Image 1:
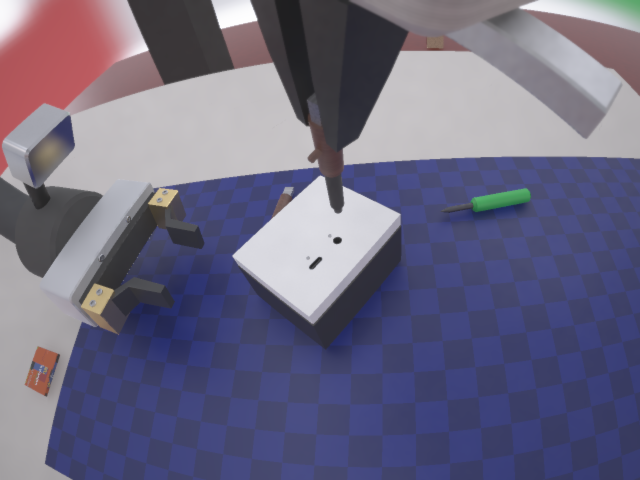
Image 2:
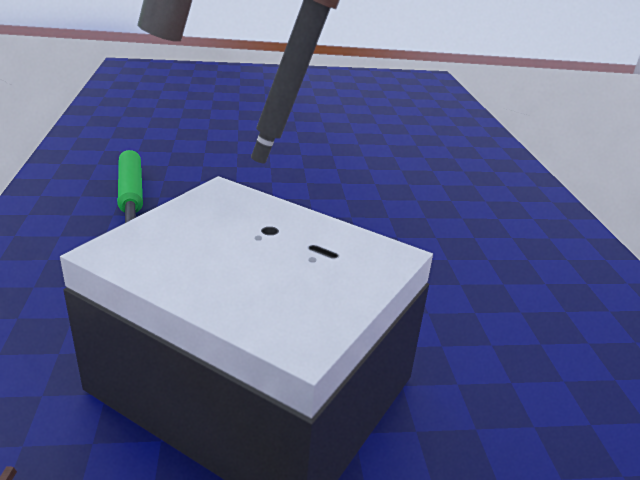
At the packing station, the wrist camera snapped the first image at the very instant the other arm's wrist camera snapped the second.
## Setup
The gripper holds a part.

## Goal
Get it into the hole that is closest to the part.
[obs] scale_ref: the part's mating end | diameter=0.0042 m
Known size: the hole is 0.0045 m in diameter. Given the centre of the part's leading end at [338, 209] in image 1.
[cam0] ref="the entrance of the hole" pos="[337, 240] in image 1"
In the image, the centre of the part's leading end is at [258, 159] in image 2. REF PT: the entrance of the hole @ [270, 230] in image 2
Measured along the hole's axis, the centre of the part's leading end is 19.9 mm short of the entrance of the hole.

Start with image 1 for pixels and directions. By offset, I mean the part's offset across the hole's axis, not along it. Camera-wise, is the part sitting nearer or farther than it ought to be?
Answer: farther
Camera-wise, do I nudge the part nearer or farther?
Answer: nearer
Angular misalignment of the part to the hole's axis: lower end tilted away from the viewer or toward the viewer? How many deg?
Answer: 20° away
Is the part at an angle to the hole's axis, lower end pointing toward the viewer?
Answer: No
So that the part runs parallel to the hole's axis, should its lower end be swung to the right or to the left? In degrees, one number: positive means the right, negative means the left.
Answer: 1
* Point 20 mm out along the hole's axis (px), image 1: [331, 215]
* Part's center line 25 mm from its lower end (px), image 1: [334, 186]
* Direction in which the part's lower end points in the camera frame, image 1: [0.09, 0.32, 0.94]
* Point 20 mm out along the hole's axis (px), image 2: [271, 164]
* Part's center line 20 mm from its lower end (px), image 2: [285, 88]
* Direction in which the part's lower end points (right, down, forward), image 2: [-0.38, 0.85, 0.38]
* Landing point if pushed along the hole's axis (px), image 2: [257, 225]
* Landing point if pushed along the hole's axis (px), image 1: [343, 234]
